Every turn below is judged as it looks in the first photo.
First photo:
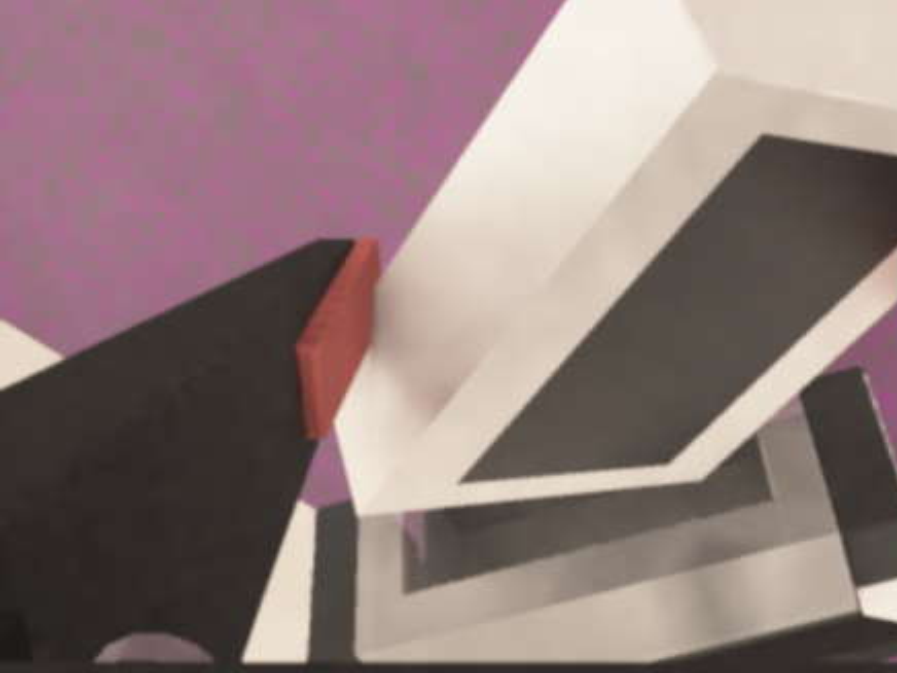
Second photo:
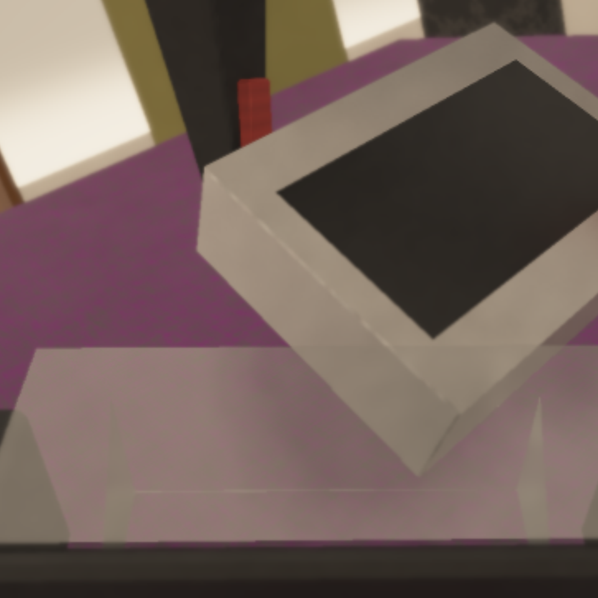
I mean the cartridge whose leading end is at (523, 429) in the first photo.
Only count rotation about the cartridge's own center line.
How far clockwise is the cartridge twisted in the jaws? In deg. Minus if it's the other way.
-25
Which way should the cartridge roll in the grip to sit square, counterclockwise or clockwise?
Clockwise
